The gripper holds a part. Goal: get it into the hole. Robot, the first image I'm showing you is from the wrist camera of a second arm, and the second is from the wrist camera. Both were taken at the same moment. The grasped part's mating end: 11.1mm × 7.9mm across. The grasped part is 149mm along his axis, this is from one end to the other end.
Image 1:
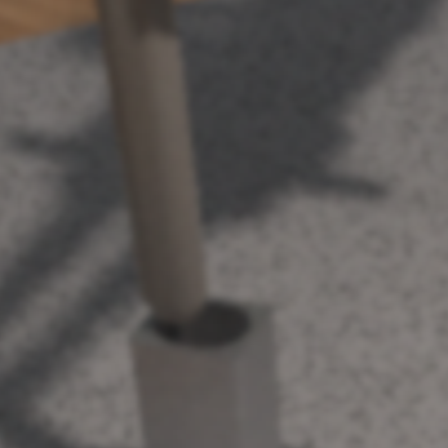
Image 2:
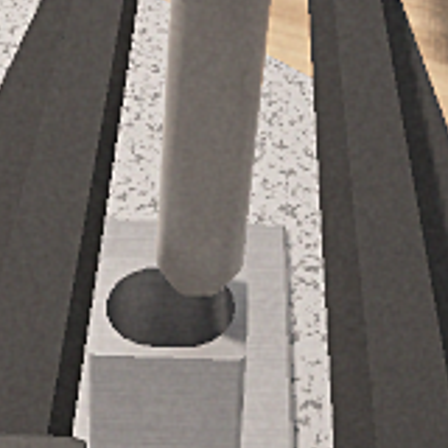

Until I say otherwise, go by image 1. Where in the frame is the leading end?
[177, 314]
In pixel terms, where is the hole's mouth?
[202, 323]
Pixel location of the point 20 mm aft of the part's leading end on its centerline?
[162, 203]
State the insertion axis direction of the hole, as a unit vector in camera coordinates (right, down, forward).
[0.03, 0.83, 0.56]
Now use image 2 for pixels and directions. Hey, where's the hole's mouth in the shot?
[170, 305]
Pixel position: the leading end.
[197, 281]
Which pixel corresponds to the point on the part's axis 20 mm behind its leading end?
[207, 158]
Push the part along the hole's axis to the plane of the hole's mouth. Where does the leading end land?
[197, 294]
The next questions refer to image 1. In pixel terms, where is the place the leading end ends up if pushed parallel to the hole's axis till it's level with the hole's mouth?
[178, 326]
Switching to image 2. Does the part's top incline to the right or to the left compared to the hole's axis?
right
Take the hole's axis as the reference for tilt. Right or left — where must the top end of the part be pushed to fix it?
It must be pushed to the left.
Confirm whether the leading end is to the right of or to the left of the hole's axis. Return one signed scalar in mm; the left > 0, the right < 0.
-3
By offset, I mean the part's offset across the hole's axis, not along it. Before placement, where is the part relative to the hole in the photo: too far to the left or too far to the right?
It's too far to the right.
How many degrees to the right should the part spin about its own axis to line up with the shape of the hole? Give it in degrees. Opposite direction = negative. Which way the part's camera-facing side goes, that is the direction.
-3.4
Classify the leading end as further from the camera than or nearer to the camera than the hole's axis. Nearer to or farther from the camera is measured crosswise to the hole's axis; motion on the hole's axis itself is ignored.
further
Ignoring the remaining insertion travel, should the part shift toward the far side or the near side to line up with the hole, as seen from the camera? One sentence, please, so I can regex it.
It should shift toward the near side.
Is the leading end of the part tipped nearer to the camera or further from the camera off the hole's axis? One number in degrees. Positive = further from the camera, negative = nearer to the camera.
0.8
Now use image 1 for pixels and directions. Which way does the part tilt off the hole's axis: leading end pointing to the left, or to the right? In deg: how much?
1.2° right
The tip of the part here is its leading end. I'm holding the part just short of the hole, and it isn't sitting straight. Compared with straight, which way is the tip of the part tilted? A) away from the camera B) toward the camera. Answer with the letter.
B
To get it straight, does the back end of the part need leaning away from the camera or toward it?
Toward the camera
